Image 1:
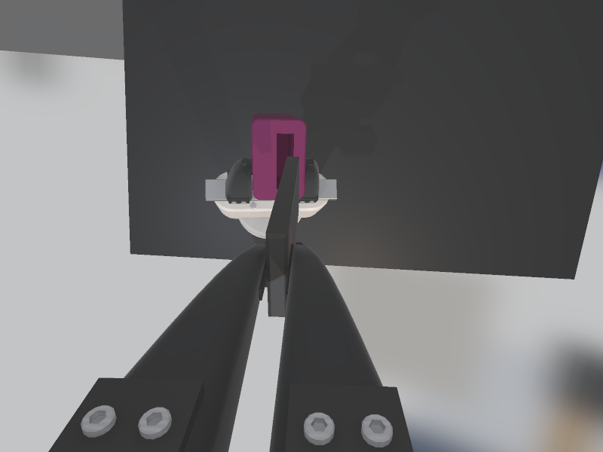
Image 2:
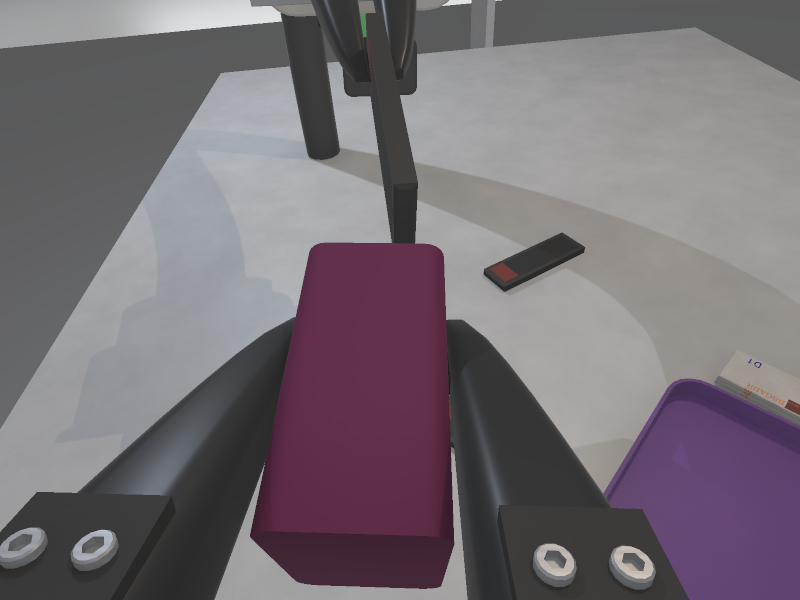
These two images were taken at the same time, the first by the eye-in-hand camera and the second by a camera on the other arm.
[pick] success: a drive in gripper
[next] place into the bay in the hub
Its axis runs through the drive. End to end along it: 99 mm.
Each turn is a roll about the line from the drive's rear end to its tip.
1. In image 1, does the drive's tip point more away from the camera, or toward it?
Away
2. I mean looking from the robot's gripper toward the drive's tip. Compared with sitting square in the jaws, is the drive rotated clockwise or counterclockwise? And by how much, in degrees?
0 deg
